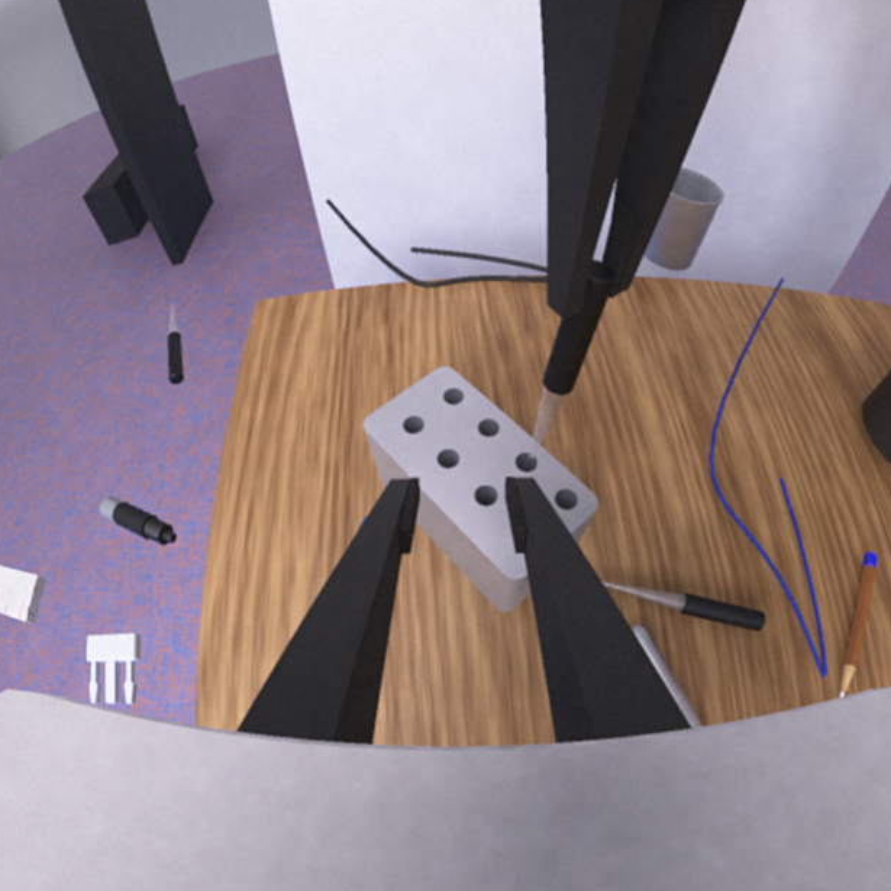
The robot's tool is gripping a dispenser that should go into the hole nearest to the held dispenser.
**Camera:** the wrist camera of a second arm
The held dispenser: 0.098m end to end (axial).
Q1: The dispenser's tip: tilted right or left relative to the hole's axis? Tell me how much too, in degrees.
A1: left, 5 degrees
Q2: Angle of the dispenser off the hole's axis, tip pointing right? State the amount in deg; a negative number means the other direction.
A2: -5
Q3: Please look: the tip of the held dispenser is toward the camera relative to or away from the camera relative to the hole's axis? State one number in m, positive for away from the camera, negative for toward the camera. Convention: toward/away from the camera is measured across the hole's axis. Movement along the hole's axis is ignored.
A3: -0.004
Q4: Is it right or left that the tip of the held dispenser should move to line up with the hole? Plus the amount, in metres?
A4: left, 0.002 m
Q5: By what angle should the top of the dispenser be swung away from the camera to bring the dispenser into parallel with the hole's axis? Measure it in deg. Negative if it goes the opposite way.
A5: -4
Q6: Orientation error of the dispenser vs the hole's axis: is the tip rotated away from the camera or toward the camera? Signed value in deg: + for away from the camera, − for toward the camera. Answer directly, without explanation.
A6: -4
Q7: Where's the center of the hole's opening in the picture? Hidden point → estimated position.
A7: (526, 462)
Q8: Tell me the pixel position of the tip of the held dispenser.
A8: (531, 456)
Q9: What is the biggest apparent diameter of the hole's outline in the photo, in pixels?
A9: 23 px
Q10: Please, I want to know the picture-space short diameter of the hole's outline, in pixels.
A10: 19 px
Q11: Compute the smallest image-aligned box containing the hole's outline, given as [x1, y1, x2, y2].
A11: [515, 452, 537, 472]
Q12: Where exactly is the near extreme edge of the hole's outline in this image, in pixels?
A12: (524, 471)
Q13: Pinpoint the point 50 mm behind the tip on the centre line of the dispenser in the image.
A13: (559, 378)
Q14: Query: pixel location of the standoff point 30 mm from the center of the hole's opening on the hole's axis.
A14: (533, 425)
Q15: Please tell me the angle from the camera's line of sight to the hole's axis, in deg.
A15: 31 degrees
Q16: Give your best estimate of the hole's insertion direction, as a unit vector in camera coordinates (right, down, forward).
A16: [0.02, 0.45, 0.89]
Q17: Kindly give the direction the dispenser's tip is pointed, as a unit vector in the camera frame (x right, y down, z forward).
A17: [-0.08, 0.49, 0.87]
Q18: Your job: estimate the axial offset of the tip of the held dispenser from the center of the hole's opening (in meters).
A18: 0.013 m
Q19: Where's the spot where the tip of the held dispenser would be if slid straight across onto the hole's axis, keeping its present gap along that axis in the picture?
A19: (529, 447)
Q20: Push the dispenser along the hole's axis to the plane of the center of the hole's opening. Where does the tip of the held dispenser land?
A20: (528, 471)
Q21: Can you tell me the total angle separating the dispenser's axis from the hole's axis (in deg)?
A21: 6 degrees
